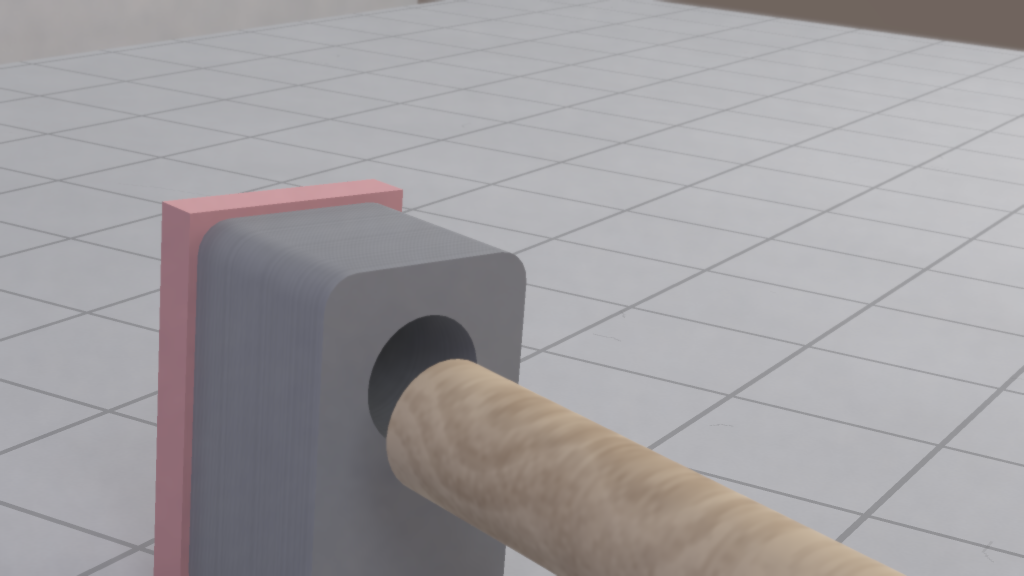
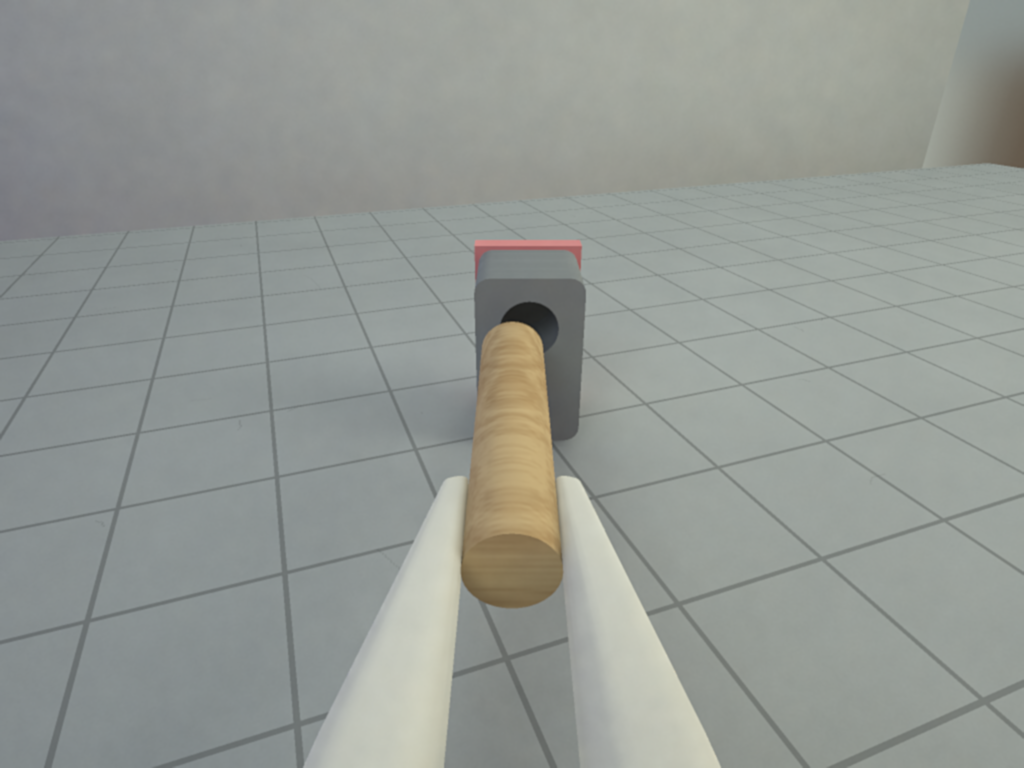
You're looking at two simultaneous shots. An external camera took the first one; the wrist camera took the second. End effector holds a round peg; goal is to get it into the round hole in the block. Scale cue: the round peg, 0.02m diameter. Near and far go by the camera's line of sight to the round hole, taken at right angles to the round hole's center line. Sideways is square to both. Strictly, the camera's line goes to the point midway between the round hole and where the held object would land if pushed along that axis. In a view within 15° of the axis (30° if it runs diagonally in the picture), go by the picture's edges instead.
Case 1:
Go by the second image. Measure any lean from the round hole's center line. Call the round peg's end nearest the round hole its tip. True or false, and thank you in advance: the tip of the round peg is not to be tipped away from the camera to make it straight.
False

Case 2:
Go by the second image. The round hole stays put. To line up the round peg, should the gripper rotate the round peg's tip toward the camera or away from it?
Rotate the tip 2° away from the camera.

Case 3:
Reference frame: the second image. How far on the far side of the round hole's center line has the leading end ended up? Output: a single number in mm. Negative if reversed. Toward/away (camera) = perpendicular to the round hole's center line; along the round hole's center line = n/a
1.8

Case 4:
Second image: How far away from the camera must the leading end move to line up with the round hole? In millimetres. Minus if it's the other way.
-1.8

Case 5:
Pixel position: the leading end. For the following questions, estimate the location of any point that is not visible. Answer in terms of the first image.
(443, 426)

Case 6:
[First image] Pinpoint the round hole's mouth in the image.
(423, 381)

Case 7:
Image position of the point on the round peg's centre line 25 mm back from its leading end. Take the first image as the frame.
(559, 489)

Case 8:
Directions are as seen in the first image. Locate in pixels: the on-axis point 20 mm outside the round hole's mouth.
(510, 422)

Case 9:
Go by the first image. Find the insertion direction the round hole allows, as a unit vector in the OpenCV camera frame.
[-0.64, -0.25, 0.72]

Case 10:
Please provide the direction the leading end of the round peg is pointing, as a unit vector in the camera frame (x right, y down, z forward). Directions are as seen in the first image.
[-0.64, -0.28, 0.72]

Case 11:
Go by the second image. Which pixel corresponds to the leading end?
(512, 350)

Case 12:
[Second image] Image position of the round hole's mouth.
(529, 329)

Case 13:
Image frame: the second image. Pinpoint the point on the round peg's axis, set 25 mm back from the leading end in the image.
(512, 387)

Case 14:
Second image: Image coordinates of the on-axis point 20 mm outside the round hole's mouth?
(530, 354)

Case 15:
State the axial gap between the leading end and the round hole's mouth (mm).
12.3

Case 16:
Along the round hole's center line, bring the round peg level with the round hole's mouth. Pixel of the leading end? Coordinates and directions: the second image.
(512, 335)

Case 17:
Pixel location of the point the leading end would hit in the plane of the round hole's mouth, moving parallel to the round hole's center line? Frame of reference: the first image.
(391, 400)

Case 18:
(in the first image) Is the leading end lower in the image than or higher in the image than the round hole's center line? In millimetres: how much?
4.6 mm lower

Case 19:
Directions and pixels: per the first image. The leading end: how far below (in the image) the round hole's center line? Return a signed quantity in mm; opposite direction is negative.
4.6
